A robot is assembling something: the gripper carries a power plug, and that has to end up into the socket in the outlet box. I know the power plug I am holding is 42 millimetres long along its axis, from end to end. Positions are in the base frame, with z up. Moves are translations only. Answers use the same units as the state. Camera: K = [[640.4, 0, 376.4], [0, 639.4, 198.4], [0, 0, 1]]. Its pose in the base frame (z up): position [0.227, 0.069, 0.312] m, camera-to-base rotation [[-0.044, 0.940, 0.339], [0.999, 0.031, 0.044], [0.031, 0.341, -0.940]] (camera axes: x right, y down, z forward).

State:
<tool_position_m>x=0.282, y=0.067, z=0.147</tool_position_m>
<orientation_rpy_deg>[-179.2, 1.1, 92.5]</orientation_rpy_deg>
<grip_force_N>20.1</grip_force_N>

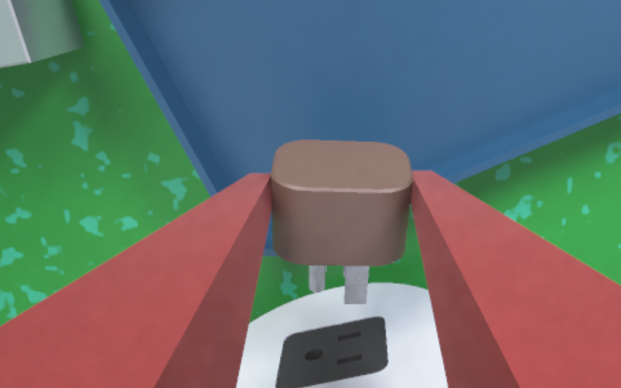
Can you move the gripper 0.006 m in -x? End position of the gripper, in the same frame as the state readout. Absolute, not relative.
x=0.276, y=0.067, z=0.147

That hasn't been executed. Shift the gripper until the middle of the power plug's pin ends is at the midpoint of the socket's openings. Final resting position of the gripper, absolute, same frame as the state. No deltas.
x=0.303, y=0.066, z=0.147
